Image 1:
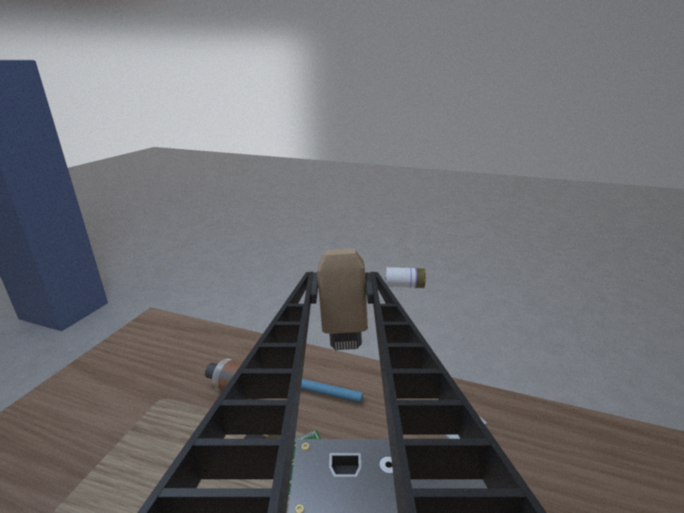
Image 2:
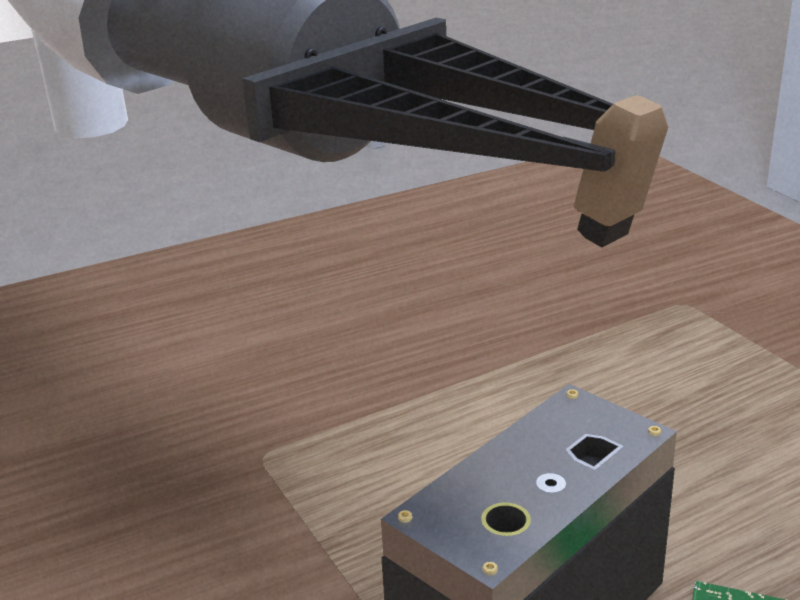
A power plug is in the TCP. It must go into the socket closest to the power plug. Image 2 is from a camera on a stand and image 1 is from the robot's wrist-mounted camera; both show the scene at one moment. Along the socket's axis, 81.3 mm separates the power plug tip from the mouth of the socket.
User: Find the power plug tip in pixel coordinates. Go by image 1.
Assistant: [346, 344]
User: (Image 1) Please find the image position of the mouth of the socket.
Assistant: [345, 464]
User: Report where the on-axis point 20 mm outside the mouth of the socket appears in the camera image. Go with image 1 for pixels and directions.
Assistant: [345, 438]
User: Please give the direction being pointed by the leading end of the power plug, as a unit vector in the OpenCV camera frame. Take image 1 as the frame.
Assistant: [0.06, 0.97, 0.25]
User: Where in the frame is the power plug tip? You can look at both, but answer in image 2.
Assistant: [600, 233]
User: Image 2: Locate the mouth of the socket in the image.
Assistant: [592, 449]
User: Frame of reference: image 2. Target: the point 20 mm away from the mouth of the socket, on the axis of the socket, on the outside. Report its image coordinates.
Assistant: [595, 401]
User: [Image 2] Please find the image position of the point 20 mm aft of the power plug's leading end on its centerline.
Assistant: [617, 175]
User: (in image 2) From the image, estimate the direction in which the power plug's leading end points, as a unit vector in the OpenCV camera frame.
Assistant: [-0.14, 0.81, 0.56]
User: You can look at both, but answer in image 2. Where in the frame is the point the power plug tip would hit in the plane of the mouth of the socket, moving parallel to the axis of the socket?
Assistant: [588, 448]
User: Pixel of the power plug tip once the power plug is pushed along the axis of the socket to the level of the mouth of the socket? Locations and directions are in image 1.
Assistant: [345, 467]
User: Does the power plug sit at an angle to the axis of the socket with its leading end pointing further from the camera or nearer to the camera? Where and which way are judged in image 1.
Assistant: Nearer
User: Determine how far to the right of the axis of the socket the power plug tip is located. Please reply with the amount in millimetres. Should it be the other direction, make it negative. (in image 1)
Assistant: 0
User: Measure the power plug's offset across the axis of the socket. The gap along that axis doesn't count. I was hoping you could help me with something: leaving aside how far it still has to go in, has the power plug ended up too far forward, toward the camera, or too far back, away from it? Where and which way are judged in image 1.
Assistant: forward
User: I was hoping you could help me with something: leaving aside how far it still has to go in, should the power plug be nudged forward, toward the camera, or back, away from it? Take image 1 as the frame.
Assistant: back
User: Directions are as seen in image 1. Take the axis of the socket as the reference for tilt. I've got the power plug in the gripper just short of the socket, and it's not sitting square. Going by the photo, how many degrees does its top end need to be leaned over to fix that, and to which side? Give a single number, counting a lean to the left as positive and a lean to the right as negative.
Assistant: -4°
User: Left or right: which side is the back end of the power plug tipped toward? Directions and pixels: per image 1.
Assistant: Left
